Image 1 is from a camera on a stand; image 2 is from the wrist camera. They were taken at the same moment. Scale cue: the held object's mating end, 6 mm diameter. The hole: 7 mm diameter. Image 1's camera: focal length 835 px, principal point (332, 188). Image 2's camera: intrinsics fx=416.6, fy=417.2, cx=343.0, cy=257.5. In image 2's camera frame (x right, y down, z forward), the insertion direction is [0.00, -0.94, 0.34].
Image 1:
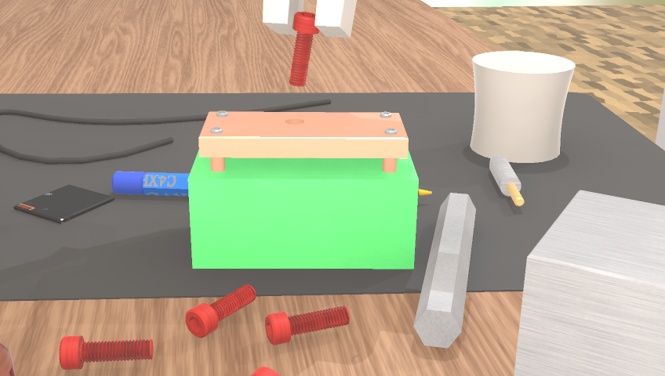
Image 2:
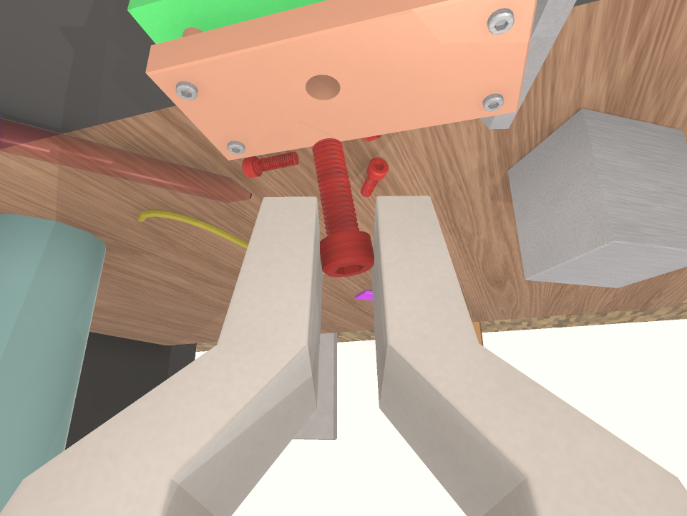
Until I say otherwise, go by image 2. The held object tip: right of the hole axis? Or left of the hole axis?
right
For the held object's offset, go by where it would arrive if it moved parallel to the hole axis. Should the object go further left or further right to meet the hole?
left
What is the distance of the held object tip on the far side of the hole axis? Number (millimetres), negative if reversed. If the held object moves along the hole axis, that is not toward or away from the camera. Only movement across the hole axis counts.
0
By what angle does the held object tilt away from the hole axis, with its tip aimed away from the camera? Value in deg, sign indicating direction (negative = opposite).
-0.9
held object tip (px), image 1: (297, 84)
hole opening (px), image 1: (294, 121)
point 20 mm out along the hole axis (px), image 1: (294, 66)
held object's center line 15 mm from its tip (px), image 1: (303, 42)
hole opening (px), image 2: (322, 87)
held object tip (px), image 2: (327, 146)
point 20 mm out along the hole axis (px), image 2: (321, 174)
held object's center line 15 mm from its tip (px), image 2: (340, 218)
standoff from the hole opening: 14 mm
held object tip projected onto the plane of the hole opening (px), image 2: (327, 88)
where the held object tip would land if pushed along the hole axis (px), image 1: (297, 121)
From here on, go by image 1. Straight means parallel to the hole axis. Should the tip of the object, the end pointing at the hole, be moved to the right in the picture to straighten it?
Yes
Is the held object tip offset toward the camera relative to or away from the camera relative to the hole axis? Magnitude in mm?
0 mm
